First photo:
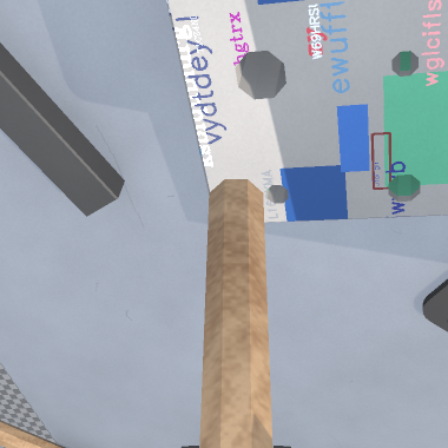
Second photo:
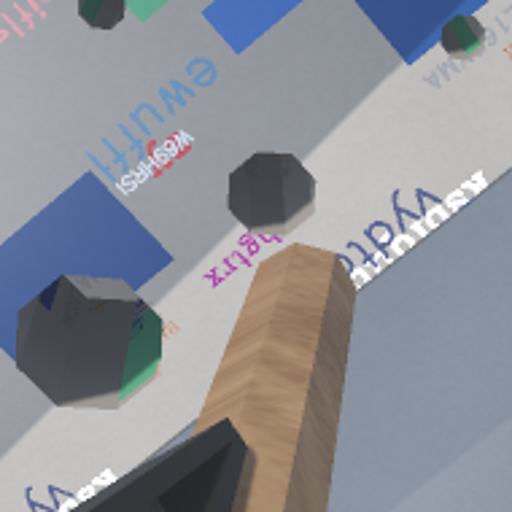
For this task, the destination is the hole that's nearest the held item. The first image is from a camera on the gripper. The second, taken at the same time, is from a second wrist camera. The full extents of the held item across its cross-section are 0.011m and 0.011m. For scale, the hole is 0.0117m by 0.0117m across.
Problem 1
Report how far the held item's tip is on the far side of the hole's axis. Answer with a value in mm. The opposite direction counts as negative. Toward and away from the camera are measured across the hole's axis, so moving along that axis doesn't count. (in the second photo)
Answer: -2
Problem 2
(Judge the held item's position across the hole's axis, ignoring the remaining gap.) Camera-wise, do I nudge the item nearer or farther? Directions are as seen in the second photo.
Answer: farther
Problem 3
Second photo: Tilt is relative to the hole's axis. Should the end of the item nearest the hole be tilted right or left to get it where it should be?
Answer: left
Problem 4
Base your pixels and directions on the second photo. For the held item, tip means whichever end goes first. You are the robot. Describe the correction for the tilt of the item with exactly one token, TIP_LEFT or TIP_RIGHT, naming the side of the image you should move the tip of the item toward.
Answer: TIP_LEFT
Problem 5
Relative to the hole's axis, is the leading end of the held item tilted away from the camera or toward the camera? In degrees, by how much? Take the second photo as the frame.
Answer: Away, 7°
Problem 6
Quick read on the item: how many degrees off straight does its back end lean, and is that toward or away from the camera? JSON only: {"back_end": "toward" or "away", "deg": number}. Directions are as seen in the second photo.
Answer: {"back_end": "toward", "deg": 7}
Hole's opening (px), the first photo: (260, 75)
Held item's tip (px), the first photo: (236, 201)
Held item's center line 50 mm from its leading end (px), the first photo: (236, 382)
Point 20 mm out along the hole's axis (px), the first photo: (249, 122)
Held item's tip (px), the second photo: (303, 294)
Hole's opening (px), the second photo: (271, 194)
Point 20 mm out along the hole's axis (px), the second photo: (273, 243)
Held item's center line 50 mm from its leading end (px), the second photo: (261, 456)
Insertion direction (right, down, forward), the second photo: [-0.10, -0.36, 0.93]
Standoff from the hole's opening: 43 mm
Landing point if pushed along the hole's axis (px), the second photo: (293, 178)
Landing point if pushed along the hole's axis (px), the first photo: (262, 90)
